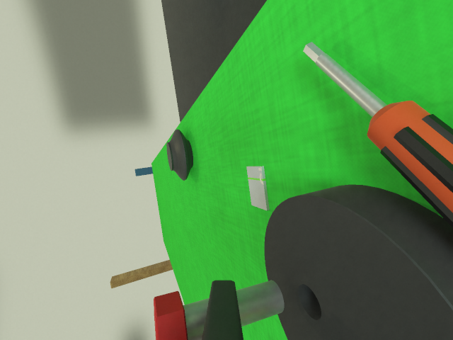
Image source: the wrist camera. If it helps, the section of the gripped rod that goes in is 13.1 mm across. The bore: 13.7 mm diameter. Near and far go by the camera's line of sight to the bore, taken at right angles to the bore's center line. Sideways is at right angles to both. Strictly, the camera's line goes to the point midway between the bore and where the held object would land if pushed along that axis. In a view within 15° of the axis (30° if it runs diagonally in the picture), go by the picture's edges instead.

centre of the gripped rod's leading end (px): (275, 296)
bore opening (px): (309, 301)
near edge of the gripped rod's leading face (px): (281, 292)
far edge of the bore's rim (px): (301, 304)
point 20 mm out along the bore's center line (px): (268, 320)
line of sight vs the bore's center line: 60.4 degrees
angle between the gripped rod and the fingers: 69.0 degrees
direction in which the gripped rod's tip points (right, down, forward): [0.93, -0.05, 0.37]
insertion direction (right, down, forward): [0.92, -0.14, 0.36]
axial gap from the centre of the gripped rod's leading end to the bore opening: 9.3 mm
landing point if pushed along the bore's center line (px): (292, 289)

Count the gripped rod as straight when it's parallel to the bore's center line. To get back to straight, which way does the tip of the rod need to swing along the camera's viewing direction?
Toward the camera

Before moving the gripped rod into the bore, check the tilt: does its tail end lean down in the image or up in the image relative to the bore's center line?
up

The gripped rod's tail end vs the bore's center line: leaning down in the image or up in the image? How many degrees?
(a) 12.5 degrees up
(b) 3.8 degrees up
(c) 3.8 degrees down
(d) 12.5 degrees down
b

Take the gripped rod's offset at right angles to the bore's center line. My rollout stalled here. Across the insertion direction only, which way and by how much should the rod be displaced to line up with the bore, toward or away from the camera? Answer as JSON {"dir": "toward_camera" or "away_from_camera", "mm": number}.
{"dir": "toward_camera", "mm": 9.1}

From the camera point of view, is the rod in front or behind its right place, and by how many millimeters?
Behind, 9.1 mm
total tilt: 5.2 degrees
